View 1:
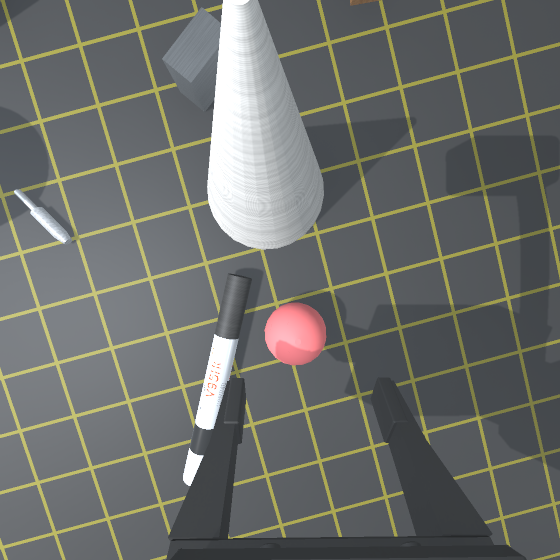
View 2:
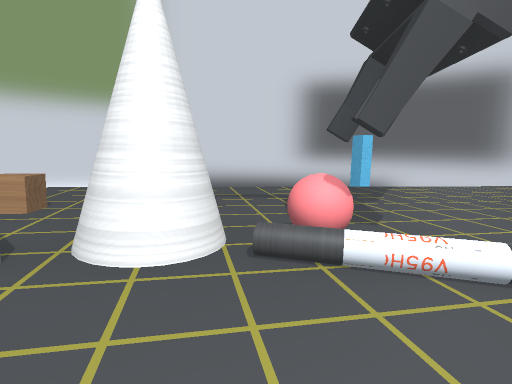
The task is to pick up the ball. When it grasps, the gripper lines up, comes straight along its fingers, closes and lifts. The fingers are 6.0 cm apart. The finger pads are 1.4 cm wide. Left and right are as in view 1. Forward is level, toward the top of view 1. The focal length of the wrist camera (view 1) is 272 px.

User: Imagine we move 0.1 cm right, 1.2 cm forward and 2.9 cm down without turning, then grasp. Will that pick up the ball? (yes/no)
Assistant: no
